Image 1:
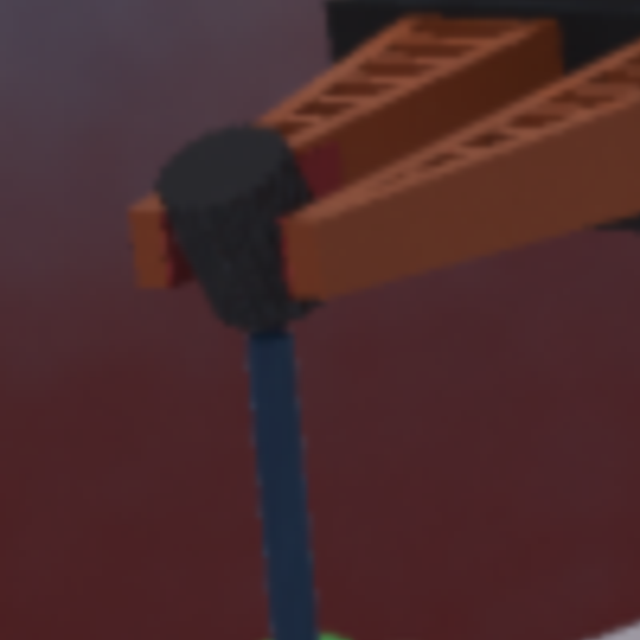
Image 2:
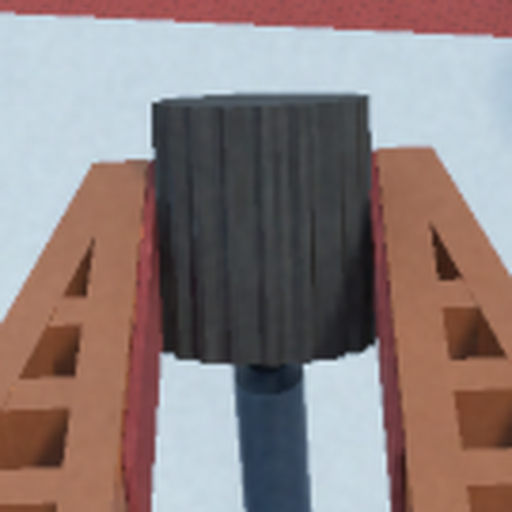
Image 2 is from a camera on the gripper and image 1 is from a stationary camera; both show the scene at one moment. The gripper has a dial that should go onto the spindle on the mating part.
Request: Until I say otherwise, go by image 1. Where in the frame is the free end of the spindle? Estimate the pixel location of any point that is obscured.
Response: (268, 326)
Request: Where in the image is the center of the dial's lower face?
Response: (279, 287)
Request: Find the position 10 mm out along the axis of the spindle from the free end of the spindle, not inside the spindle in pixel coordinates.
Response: (261, 243)
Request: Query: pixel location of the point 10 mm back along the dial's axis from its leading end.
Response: (248, 222)
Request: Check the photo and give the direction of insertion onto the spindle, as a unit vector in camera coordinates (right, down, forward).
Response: [0.02, 0.97, 0.25]
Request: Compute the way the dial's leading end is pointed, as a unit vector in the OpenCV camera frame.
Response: [0.22, 0.74, 0.64]
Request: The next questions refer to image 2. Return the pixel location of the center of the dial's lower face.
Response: (267, 345)
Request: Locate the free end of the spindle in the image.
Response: (267, 360)
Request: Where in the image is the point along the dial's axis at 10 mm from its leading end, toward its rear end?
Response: (263, 213)
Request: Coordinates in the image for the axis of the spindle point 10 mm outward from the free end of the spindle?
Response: (260, 256)
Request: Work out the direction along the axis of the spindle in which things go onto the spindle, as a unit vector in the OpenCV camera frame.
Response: [0.06, 0.80, 0.59]
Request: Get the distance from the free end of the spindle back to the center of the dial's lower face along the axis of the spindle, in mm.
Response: 4
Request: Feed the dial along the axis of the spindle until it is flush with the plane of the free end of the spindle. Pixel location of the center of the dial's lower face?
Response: (270, 386)
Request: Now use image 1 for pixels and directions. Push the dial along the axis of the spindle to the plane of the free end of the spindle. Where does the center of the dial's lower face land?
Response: (282, 320)
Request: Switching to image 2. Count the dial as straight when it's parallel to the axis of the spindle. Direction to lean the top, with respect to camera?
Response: Toward the camera.
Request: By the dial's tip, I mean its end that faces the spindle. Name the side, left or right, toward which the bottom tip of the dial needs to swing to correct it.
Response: right
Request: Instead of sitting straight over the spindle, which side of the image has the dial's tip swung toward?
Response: Left
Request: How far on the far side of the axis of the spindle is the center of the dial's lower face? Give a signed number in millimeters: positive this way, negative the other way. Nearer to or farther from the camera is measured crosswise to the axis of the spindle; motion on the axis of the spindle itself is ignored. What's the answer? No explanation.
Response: -3
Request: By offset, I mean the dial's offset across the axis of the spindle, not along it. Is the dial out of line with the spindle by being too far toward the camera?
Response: Yes
